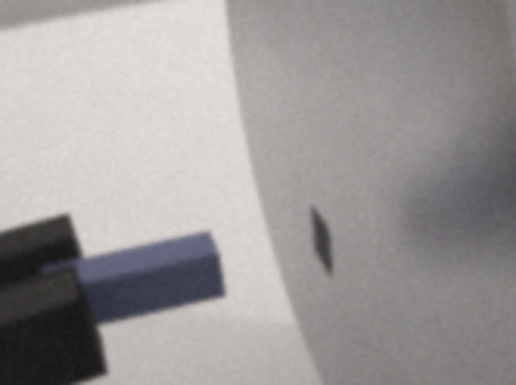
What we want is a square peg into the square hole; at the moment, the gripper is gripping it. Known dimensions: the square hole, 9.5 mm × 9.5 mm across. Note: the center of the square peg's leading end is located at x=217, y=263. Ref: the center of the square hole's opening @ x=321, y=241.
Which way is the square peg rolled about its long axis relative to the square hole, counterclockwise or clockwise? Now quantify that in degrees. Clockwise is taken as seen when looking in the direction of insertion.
Can't tell exactly from this view: somewhere between 16° clockwise and 12° counterclockwise. I'd look again from closer, or from another side.

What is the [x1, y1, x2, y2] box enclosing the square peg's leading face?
[209, 228, 226, 298]

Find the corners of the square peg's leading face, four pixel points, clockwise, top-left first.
x=209, y=228, x=219, y=253, x=226, y=298, x=216, y=271

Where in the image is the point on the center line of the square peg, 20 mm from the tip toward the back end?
x=95, y=290

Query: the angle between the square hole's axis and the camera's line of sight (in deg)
76°

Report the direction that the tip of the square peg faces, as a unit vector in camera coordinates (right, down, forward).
[0.94, -0.21, 0.27]

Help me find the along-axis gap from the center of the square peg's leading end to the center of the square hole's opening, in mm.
17.3 mm

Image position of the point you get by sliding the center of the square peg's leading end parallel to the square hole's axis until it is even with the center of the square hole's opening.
x=320, y=239
